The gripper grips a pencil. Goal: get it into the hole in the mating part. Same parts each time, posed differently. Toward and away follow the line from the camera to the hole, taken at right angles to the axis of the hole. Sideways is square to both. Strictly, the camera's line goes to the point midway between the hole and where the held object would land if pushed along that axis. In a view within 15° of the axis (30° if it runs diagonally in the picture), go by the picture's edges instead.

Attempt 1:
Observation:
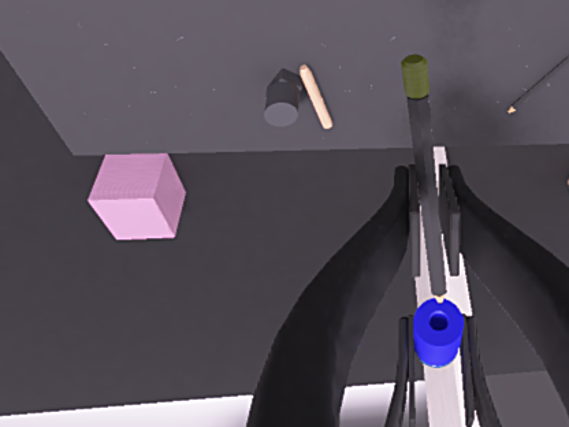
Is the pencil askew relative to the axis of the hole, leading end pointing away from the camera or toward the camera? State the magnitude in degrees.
toward, 7°

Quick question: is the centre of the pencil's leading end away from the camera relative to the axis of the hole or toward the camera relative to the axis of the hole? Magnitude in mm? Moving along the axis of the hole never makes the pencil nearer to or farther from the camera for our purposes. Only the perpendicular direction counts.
away, 0.2 mm

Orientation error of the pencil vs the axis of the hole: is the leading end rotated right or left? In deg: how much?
right, 7°
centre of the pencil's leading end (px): (440, 303)

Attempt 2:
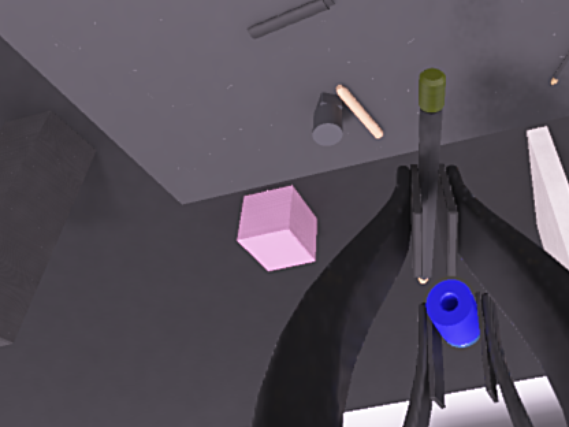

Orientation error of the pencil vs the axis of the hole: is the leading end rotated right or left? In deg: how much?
left, 16°

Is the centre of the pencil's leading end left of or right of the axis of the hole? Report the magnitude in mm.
left, 5.6 mm
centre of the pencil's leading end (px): (423, 283)

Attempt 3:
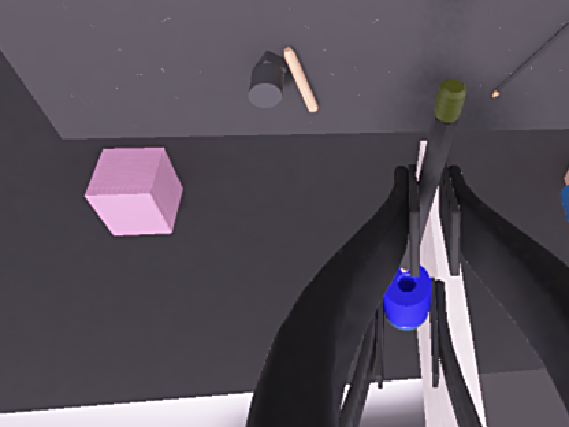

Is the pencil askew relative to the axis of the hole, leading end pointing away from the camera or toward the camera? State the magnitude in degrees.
away, 5°

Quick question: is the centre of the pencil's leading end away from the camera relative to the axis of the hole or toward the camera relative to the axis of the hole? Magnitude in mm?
away, 0.1 mm

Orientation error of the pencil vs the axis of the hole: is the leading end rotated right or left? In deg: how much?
left, 7°

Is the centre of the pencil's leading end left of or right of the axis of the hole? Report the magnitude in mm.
left, 1.4 mm
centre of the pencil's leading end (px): (403, 272)

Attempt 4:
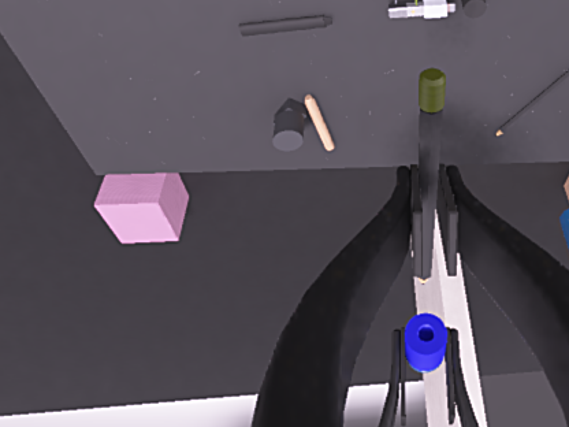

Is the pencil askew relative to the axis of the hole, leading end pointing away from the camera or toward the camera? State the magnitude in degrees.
0°

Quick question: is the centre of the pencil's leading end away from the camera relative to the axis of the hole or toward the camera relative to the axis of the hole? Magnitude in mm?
toward, 3.2 mm

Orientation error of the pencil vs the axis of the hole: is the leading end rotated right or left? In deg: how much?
0°

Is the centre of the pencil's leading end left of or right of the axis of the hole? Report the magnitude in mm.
left, 2.6 mm
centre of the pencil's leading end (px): (423, 283)

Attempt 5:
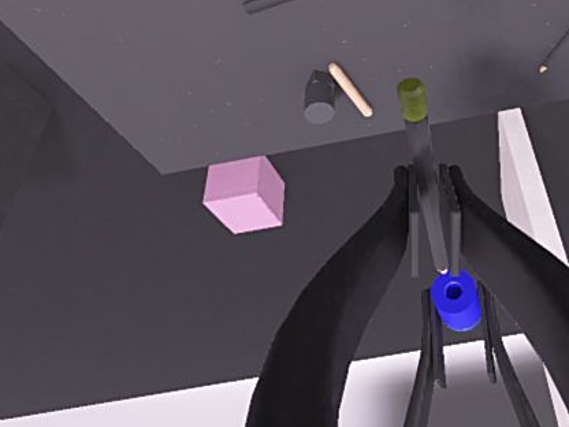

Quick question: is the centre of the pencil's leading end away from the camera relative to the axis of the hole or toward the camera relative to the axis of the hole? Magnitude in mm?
toward, 3.0 mm

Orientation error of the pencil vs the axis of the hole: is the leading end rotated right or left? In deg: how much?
left, 6°
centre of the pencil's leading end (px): (444, 273)

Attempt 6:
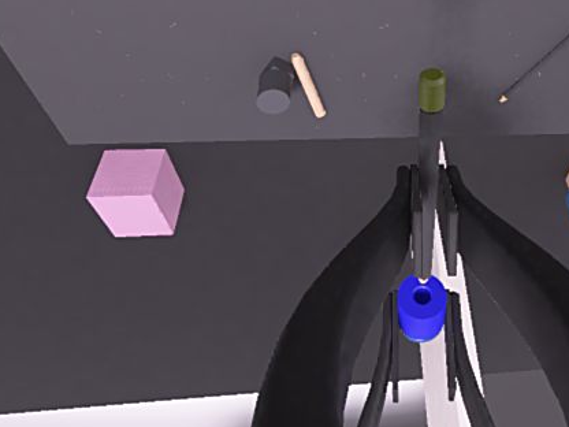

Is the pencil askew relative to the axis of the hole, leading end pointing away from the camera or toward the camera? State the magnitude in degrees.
0°

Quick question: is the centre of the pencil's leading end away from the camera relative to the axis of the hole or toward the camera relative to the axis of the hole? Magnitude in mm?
toward, 0.1 mm

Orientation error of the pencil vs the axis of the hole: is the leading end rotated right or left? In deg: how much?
0°

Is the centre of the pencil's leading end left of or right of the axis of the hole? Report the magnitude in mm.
right, 0.1 mm
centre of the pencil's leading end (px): (423, 283)

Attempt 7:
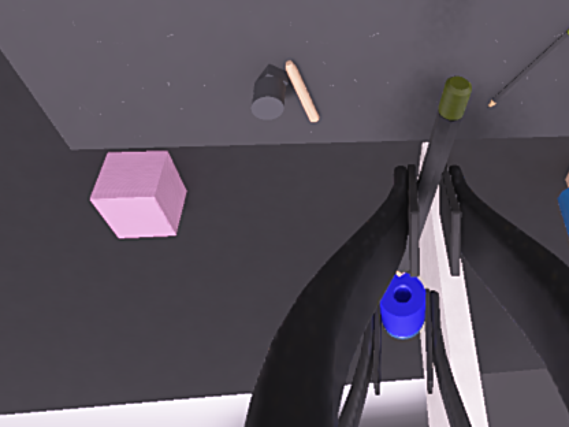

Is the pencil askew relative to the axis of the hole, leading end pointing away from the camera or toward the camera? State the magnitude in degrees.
away, 3°

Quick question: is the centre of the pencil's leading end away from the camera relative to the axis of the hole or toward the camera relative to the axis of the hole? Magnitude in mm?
toward, 3.4 mm

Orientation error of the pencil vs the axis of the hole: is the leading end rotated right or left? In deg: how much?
left, 9°

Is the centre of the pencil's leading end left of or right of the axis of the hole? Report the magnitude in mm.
left, 1.5 mm
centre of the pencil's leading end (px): (398, 275)

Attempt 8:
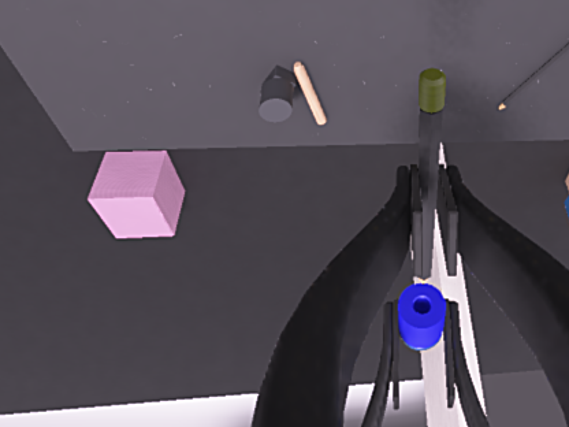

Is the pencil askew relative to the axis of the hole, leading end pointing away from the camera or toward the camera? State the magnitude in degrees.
0°

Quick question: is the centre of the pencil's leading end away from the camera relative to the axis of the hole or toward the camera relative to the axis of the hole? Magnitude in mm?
0.0 mm

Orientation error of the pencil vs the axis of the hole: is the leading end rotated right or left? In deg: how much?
0°

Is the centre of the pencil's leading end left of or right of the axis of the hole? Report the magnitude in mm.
0.0 mm
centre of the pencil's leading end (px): (423, 283)
